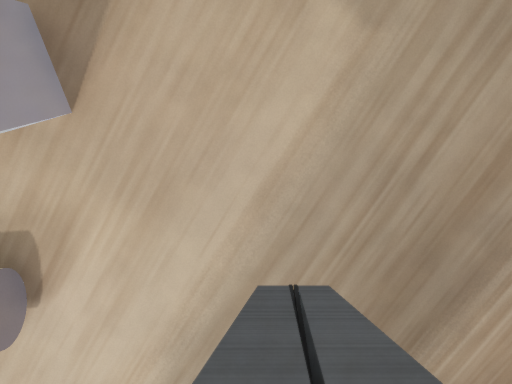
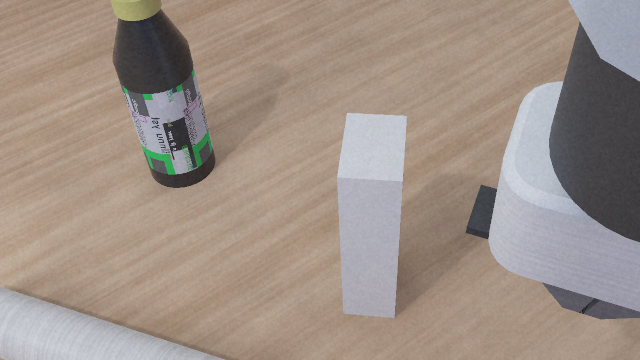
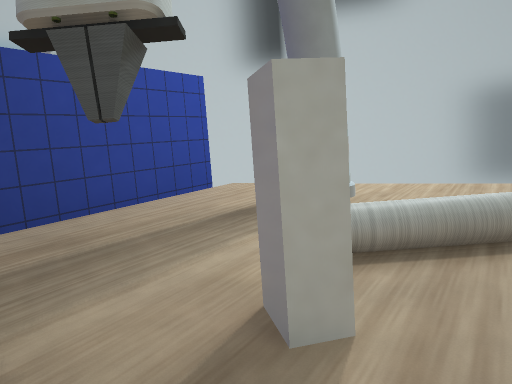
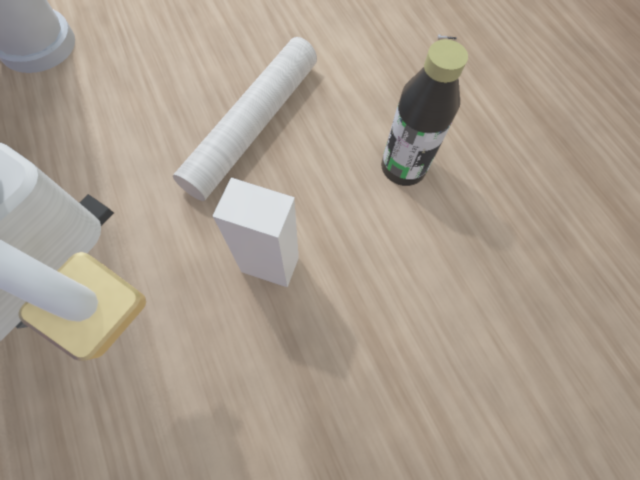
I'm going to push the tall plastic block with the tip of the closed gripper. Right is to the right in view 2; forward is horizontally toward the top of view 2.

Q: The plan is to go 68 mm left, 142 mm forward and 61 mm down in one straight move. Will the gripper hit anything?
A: Yes
